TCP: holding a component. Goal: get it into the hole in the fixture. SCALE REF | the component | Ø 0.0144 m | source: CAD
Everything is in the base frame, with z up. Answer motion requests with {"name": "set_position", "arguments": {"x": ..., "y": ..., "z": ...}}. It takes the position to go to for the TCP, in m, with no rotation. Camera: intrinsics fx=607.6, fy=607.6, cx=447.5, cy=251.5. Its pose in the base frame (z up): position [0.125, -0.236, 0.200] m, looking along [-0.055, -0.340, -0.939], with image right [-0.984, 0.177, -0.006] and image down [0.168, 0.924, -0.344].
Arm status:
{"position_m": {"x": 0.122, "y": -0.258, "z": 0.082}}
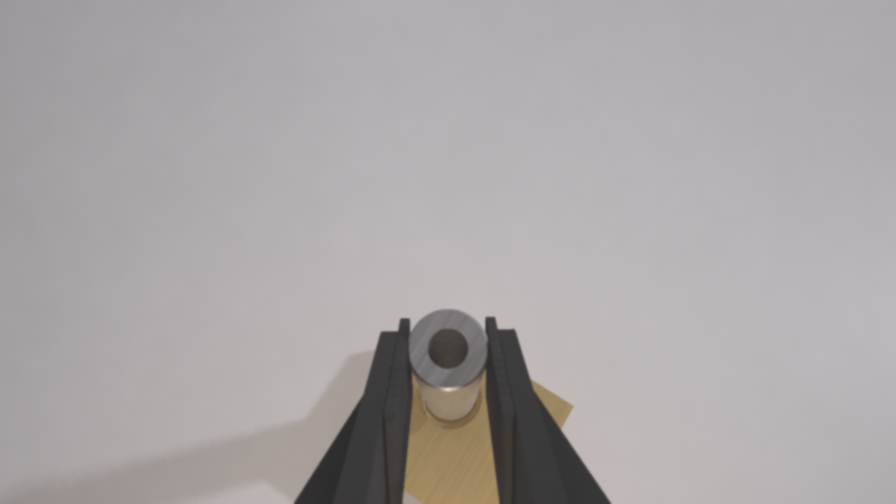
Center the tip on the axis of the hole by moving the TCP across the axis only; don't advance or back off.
{"name": "set_position", "arguments": {"x": 0.122, "y": -0.258, "z": 0.082}}
